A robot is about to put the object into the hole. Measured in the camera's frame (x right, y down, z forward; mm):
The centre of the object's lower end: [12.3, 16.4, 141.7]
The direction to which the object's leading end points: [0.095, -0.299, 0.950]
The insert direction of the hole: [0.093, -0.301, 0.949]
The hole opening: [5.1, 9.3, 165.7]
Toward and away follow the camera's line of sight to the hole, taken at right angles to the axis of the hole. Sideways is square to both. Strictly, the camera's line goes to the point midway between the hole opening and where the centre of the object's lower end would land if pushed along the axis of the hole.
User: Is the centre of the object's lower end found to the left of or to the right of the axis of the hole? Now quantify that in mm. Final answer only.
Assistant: right, 9.4 mm
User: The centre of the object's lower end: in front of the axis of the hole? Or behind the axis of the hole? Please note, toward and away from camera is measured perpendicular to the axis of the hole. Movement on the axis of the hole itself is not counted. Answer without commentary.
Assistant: in front
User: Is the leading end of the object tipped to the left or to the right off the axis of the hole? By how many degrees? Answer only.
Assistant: 0°
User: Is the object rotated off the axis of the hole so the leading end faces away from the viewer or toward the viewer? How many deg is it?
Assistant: 0°
